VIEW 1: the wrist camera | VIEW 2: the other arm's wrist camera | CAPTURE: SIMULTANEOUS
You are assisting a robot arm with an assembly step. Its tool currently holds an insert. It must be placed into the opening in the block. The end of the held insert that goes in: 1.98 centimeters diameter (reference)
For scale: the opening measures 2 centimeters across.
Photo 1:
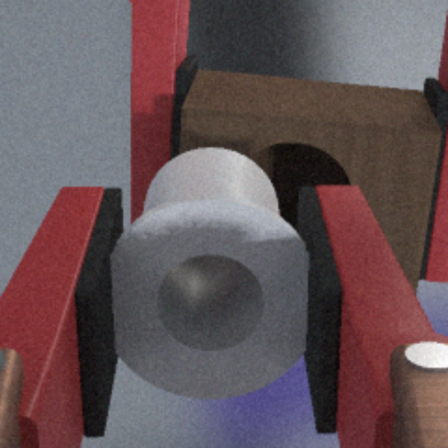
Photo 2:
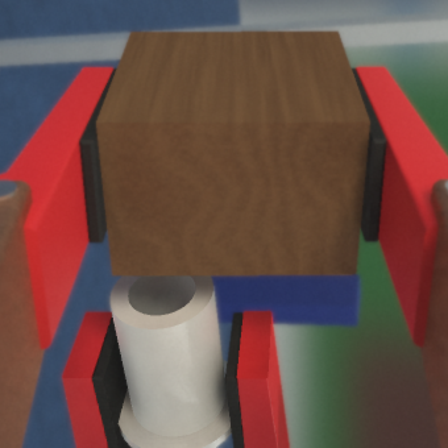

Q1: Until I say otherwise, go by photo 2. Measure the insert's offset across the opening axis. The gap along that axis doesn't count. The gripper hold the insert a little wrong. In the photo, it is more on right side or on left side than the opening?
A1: Left side
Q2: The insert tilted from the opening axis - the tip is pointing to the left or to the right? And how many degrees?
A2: 4° left
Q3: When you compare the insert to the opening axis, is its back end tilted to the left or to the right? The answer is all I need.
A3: Right
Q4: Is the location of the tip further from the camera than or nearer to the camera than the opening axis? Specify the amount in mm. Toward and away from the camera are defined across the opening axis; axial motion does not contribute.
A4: 0.8 mm nearer
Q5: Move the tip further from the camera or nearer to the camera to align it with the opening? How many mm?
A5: 0.8 mm further
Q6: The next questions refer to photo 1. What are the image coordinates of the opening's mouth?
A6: [291, 202]
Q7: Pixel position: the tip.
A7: [211, 211]
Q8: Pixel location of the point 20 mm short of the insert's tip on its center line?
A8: [210, 266]
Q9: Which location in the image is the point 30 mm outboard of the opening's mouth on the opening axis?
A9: [290, 275]
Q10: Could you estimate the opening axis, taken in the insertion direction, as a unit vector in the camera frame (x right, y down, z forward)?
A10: [0.03, -0.37, 0.93]
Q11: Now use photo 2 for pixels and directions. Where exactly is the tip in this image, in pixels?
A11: [162, 291]
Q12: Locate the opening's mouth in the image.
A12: [224, 230]
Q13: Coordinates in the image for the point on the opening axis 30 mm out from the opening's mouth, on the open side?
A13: [226, 350]
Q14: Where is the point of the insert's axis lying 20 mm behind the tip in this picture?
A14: [174, 366]
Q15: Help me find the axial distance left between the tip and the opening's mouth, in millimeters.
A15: 12.8
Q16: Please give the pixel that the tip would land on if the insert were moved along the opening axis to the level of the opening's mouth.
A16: [158, 236]
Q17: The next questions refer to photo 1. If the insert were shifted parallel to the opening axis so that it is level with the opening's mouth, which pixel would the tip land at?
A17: [217, 184]
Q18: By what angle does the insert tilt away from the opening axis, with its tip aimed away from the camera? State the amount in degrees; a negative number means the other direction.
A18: -1
